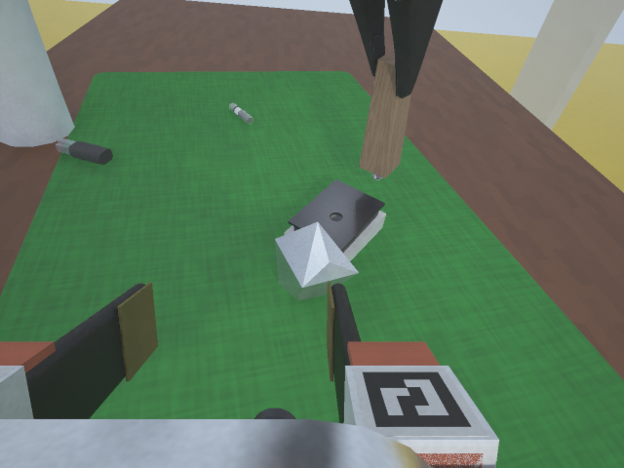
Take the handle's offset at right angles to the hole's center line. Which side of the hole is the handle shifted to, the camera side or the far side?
The far side, 40.7 mm.

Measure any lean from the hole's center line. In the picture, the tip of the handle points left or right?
right

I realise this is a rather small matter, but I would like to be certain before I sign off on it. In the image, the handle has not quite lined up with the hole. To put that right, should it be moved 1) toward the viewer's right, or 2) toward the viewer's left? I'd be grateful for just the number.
2

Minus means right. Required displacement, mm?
24.4 mm

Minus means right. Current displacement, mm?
-24.4 mm
